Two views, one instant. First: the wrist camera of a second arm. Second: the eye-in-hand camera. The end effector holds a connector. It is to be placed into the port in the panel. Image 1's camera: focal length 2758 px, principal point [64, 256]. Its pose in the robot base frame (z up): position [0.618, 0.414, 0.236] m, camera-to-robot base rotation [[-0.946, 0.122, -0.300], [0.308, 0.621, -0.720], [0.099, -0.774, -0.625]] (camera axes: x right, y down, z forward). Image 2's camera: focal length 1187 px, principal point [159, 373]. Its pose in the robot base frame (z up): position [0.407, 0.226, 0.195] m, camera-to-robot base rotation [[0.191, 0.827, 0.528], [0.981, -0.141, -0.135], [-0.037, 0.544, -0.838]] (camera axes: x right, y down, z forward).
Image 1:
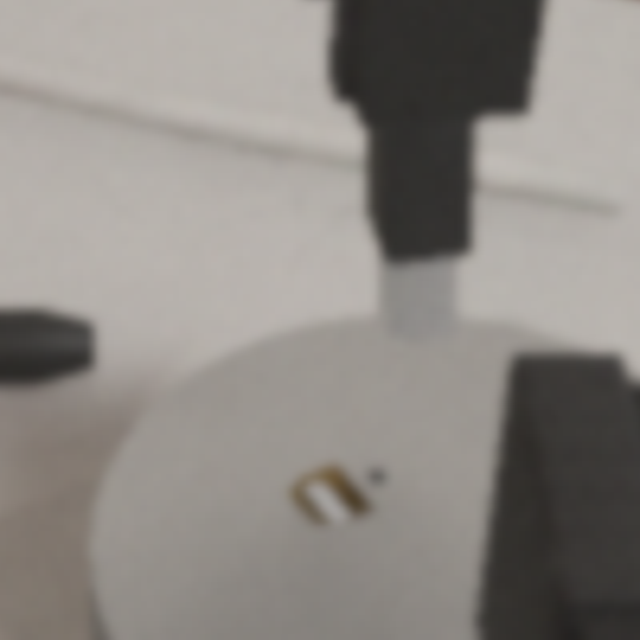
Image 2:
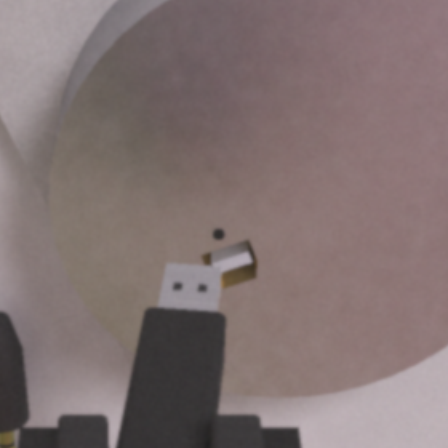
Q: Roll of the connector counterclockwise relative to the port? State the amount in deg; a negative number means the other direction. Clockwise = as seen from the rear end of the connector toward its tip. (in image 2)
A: -21
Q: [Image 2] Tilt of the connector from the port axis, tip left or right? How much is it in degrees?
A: Right, 7°
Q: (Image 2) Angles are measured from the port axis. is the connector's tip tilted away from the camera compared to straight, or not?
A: no
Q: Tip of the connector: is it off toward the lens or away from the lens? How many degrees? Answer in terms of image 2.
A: Toward the lens, 2°
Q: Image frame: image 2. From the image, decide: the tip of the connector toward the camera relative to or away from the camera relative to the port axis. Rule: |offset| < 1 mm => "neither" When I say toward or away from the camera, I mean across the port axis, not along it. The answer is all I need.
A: Toward
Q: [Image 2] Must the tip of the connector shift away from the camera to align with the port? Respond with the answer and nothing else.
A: Yes
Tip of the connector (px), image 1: [415, 322]
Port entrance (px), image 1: [328, 497]
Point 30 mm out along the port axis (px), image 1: [348, 304]
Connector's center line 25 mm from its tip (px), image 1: [419, 134]
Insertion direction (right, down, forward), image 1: [-0.01, 0.75, 0.67]
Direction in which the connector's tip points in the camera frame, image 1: [0.06, 0.82, 0.57]
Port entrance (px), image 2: [232, 265]
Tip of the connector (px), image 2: [193, 283]
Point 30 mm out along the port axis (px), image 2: [242, 379]
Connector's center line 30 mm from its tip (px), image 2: [170, 424]
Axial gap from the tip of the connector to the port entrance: 19.8 mm
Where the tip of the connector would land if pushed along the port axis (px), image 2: [190, 214]
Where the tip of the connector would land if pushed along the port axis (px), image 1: [399, 446]
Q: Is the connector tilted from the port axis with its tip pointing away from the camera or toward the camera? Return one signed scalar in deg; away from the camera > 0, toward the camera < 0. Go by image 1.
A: -6
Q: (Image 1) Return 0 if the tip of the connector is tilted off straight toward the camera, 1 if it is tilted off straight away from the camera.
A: 0
